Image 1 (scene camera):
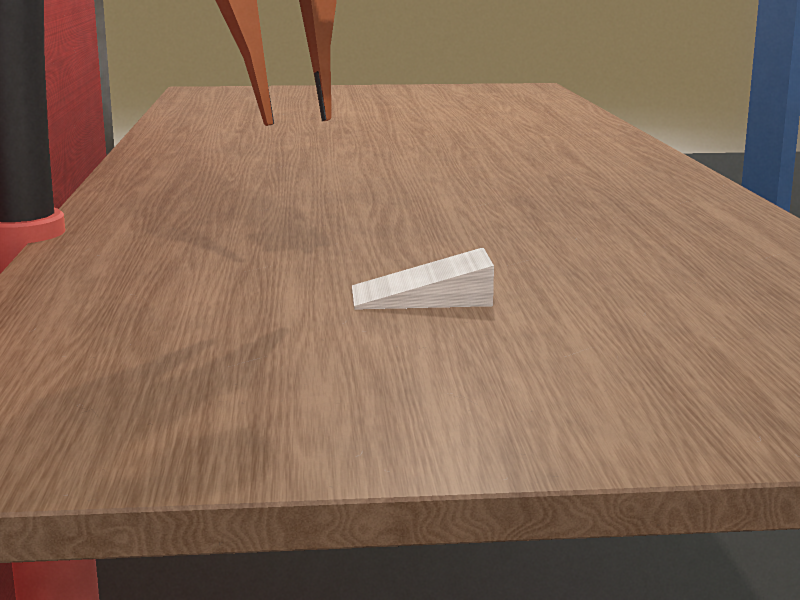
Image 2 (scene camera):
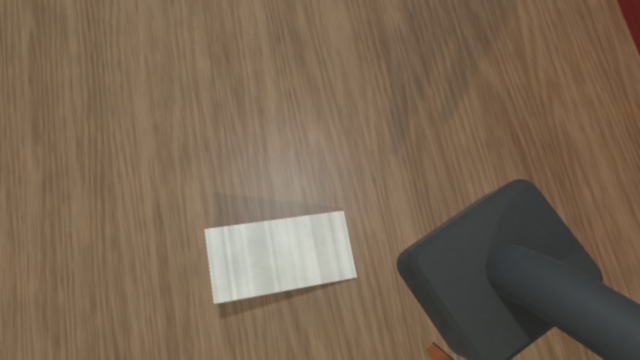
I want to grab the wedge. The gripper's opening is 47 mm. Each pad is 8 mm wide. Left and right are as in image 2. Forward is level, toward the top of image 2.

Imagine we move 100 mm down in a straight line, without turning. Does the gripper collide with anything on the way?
No
